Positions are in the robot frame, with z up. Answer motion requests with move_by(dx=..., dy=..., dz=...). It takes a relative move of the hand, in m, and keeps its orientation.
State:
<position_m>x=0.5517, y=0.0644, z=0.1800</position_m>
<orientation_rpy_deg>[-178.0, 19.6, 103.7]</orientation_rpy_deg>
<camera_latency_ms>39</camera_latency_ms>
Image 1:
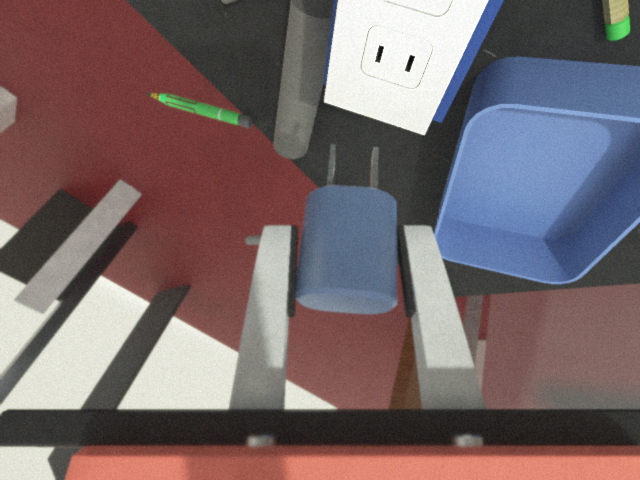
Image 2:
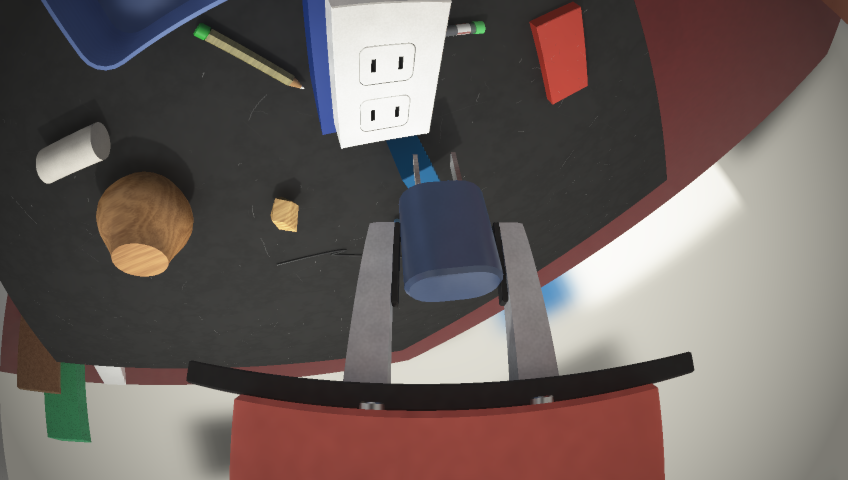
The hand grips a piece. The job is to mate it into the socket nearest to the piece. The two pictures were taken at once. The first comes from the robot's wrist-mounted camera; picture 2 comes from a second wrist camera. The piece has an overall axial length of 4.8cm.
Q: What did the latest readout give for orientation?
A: [-178.0, 19.6, 103.7]
